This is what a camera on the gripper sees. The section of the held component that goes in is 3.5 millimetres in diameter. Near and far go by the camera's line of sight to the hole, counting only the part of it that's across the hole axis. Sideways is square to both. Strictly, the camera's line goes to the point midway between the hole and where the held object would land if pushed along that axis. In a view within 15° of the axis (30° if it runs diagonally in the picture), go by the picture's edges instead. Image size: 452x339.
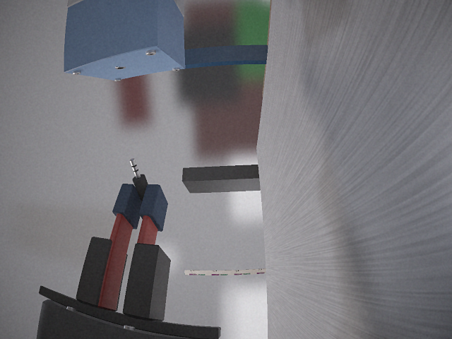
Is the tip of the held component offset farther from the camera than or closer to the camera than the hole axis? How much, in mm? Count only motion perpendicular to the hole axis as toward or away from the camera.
Can't tell exactly from this view: probably between 2 mm closer and 9 mm farther. I'd look again from closer, or from another side.
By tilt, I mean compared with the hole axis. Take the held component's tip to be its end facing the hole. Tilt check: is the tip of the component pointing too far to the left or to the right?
left
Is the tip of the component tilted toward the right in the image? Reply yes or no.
no
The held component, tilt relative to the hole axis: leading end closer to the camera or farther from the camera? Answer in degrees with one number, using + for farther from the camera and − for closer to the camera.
-8.6
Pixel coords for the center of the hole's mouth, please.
(120, 68)
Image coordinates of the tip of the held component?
(131, 159)
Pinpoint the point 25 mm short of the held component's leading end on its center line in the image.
(143, 191)
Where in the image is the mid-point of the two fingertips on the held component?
(145, 194)
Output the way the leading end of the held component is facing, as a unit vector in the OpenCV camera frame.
[-0.15, -0.87, -0.48]
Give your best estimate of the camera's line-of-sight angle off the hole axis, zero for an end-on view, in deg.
76.5°
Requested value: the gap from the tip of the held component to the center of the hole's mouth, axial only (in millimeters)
58 mm
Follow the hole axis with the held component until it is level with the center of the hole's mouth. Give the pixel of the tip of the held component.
(123, 69)
